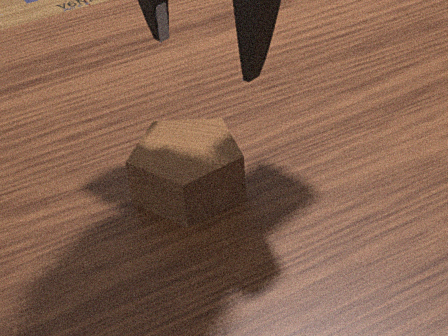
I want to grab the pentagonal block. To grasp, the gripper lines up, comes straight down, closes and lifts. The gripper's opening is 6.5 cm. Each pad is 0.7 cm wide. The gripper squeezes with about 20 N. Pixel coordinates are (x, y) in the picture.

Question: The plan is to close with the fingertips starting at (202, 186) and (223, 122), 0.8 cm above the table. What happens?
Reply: A finger hits the pentagonal block on the way in.
